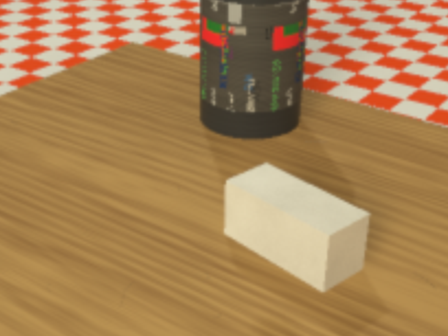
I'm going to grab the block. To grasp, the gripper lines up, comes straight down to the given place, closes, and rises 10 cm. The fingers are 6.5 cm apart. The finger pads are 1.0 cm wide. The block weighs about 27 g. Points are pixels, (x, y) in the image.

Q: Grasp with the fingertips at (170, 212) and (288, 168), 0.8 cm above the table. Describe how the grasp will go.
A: The fingers miss it, and close on air.
